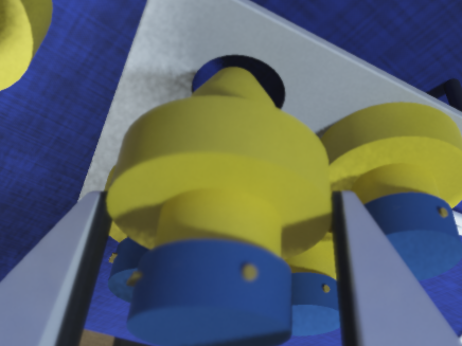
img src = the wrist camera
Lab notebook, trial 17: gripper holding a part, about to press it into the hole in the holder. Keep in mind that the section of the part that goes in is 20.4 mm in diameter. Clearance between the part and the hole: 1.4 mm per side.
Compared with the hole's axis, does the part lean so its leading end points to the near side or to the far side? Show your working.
If it were straight, the part would be seen about 39° from end-on
It's seen about 43° from end-on
Its tail end leans 43 - 39 = 4° to the far side, so its leading end points to the near side
Answer: Near side
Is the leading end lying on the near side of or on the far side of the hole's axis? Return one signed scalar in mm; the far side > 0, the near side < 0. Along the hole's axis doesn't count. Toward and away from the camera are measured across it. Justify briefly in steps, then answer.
Leading end at [235, 84], hole at [238, 94]
Gap along the axis ≈ 0.9 mm
Pushed straight in, it lands at [235, 81]
Its miss has a component of 12.2 px to the near side
Scale that way ≈ 3.22 px/mm
Offset = 12.2 / 3.22 = 3.8 mm
Answer: -3.8
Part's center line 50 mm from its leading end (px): [215, 281]
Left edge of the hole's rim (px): [191, 89]
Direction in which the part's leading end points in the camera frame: [0.01, -0.83, 0.56]
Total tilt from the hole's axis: 4°
